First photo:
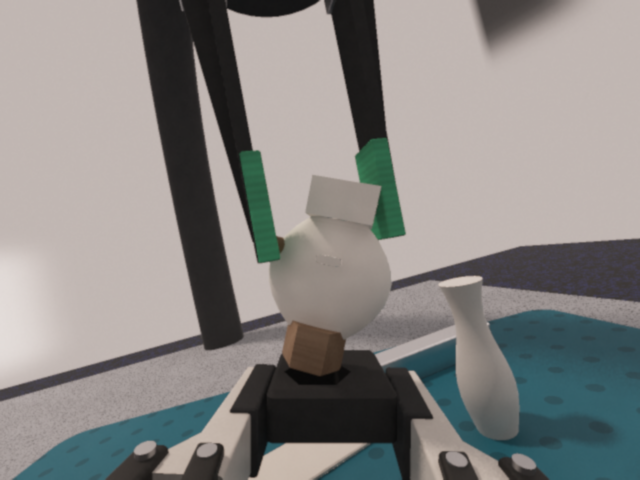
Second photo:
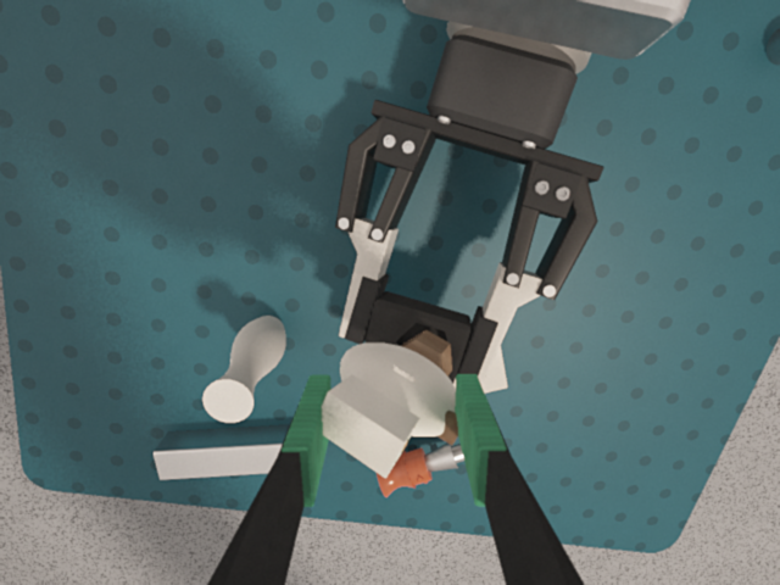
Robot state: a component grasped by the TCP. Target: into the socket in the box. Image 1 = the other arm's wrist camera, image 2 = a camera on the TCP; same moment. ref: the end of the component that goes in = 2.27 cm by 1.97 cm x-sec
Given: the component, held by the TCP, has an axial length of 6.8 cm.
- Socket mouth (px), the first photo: [317, 371]
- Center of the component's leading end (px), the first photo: [310, 362]
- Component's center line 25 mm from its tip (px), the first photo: [323, 296]
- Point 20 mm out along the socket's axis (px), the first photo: [317, 317]
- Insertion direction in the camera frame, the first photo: [-0.01, 1.00, -0.03]
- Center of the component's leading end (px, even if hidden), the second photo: [429, 355]
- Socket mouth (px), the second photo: [423, 349]
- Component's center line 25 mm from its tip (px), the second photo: [409, 377]
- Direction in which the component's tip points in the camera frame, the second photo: [0.38, -0.19, 0.90]
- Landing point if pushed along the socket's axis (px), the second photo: [430, 352]
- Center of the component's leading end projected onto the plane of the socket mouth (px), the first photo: [310, 371]
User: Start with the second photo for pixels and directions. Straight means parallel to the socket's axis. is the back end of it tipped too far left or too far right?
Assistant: left
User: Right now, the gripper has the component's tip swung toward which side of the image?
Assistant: Right
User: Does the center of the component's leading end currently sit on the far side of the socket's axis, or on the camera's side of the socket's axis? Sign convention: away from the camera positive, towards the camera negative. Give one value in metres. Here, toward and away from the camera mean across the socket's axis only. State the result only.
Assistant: 0.000
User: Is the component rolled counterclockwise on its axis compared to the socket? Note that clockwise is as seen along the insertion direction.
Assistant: No
